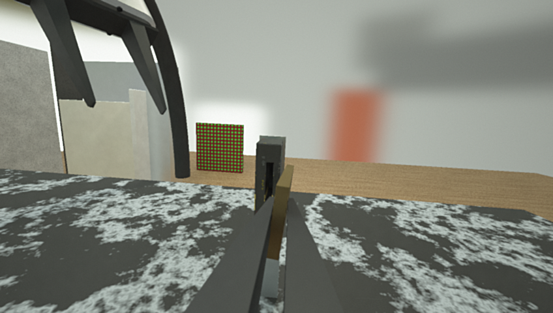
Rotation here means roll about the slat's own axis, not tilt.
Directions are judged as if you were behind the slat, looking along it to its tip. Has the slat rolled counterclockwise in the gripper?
no
